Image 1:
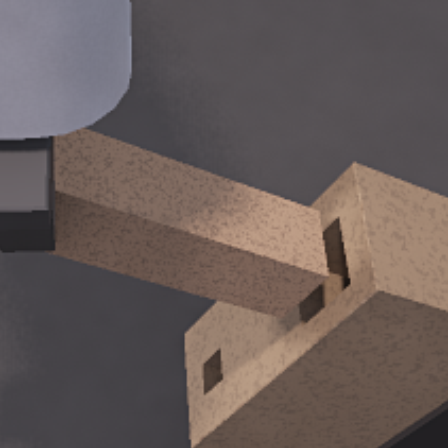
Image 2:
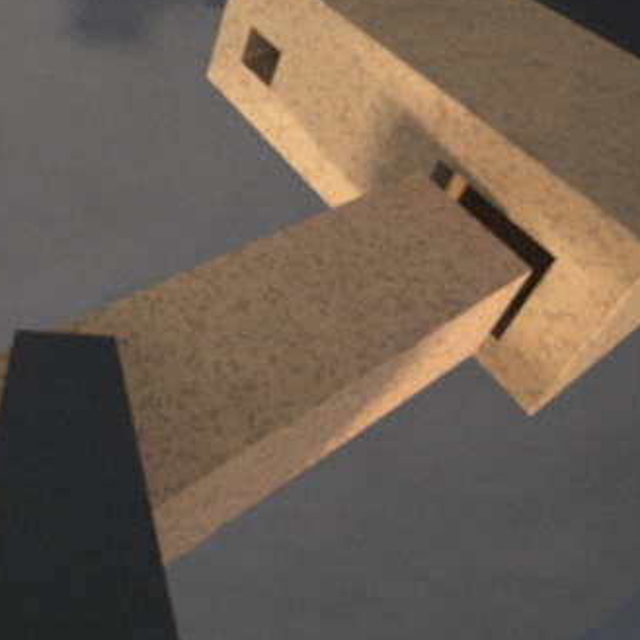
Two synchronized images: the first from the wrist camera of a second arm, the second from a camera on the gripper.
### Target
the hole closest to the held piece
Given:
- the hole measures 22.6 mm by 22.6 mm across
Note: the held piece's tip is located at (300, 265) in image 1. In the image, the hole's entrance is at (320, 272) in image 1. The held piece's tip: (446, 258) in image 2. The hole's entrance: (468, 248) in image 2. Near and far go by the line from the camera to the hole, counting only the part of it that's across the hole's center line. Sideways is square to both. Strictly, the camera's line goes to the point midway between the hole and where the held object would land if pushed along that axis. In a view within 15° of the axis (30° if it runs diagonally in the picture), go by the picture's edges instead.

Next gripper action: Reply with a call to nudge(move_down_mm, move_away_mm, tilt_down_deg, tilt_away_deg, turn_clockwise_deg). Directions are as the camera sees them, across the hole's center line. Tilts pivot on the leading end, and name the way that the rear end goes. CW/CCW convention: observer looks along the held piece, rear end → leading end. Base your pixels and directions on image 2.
nudge(0.2, 0.3, 0, 1, 0)
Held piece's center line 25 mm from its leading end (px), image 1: (220, 239)
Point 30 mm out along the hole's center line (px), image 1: (225, 243)
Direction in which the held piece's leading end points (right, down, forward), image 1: [0.84, 0.24, 0.49]
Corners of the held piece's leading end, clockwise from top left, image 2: (419, 170), (532, 269), (475, 351), (378, 249)
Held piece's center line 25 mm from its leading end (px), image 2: (350, 312)
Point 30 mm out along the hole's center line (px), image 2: (355, 311)
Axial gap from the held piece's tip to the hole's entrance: 6.4 mm
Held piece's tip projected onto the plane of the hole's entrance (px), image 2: (468, 246)
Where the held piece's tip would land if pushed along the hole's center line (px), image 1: (319, 271)
